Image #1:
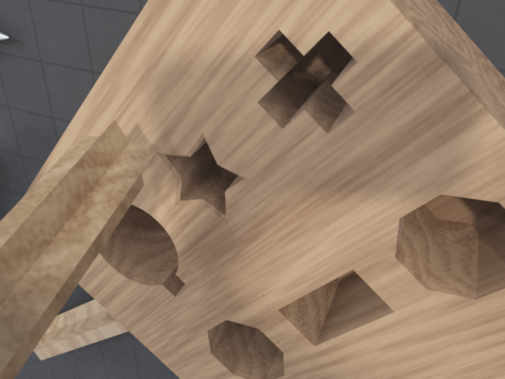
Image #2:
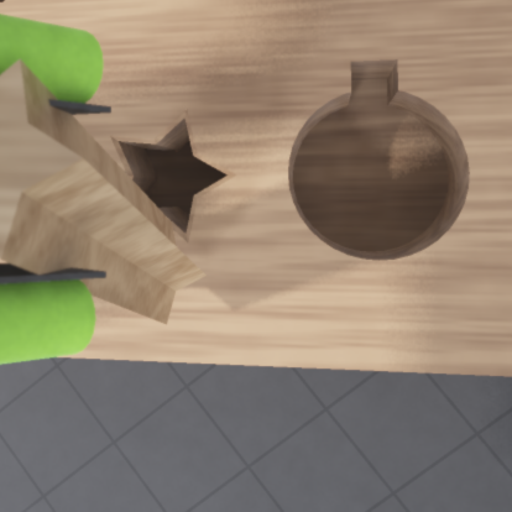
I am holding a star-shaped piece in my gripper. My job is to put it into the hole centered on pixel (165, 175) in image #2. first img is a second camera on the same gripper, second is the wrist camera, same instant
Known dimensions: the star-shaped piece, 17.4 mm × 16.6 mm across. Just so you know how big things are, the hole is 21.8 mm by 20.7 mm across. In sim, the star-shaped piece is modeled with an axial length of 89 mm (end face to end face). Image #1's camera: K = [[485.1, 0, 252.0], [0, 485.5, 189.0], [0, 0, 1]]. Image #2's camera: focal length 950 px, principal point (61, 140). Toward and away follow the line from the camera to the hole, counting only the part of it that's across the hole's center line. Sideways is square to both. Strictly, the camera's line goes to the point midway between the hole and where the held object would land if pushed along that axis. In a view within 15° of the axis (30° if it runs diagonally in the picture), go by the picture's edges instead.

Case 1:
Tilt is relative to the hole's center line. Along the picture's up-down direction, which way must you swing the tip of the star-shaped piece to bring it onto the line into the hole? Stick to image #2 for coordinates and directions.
Upward

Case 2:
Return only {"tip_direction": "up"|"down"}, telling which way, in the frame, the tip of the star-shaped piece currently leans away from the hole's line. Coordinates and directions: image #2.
{"tip_direction": "down"}

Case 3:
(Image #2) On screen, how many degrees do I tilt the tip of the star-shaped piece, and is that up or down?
11°, up

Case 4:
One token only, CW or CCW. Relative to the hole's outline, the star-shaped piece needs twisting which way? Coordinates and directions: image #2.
CCW

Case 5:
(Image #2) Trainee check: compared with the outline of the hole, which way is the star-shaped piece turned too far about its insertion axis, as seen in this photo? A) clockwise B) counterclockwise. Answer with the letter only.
A

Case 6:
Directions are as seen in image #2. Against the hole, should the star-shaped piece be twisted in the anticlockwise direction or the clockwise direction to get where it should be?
anticlockwise

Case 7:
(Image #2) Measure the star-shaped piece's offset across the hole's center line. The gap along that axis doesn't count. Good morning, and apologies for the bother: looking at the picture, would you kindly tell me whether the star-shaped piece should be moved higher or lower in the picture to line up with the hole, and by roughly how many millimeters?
Higher, by 17.0 mm

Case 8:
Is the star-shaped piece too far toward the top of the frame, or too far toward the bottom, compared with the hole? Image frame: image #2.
Too far toward the bottom
